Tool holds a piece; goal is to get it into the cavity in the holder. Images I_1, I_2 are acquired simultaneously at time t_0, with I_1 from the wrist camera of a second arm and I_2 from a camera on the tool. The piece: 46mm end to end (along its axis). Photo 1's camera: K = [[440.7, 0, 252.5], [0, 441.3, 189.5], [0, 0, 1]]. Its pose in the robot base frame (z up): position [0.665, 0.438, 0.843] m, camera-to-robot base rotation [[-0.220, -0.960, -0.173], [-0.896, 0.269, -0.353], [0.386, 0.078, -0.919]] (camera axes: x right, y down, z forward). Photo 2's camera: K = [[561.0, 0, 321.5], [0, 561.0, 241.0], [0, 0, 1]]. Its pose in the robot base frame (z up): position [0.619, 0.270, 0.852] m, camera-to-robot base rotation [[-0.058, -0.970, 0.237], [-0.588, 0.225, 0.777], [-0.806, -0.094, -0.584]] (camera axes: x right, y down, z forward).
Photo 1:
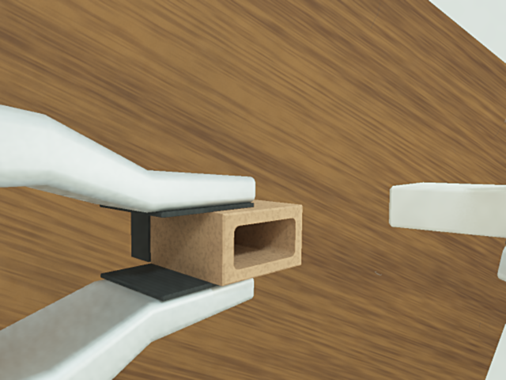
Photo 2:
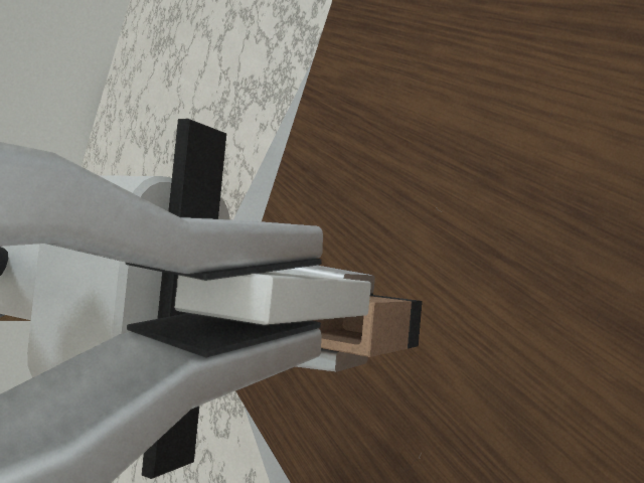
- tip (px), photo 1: [406, 202]
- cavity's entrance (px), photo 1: [266, 242]
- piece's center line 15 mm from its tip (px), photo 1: [484, 207]
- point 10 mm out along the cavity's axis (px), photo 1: [301, 249]
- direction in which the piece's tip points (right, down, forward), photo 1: [-0.78, -0.04, 0.63]
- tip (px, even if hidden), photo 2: [333, 294]
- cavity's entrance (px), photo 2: [330, 323]
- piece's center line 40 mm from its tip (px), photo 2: [239, 293]
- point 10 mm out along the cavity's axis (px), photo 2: [312, 325]
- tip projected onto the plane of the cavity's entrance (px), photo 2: [379, 293]
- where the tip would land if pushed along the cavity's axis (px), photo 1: [307, 194]
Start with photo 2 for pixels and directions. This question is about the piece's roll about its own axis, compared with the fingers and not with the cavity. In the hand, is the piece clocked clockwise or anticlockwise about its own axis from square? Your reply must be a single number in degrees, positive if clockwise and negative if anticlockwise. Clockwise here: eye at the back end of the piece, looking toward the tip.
0.8
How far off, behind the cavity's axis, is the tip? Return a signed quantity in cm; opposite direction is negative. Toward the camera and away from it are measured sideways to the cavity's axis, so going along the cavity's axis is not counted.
-1.64
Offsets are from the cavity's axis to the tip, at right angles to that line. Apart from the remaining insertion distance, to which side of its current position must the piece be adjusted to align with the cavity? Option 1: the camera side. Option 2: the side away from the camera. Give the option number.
2
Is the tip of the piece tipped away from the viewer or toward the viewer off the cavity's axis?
away
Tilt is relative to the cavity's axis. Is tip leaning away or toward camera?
away
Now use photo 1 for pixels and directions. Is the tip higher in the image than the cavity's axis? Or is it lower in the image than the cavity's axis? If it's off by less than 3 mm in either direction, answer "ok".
higher
